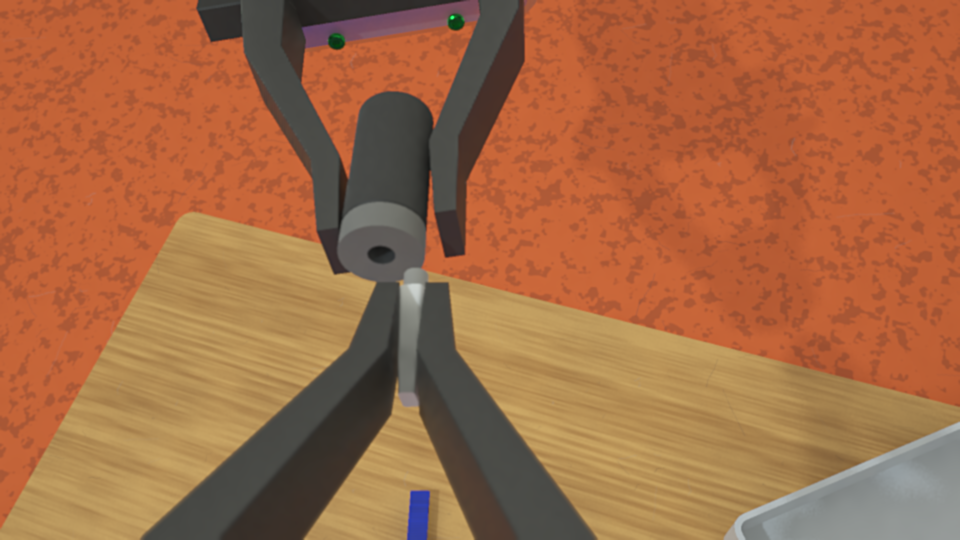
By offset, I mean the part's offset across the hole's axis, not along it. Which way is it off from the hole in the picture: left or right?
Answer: Right
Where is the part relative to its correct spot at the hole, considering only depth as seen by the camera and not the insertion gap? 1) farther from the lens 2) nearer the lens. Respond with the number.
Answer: 2
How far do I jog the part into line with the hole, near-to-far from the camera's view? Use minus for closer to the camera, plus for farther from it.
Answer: +2.0 mm
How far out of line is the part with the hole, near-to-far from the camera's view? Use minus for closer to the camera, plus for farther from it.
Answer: -2.0 mm
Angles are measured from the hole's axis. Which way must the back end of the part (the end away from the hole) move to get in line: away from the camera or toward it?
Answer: Toward it
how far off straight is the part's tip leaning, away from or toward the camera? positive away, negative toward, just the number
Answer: -5°
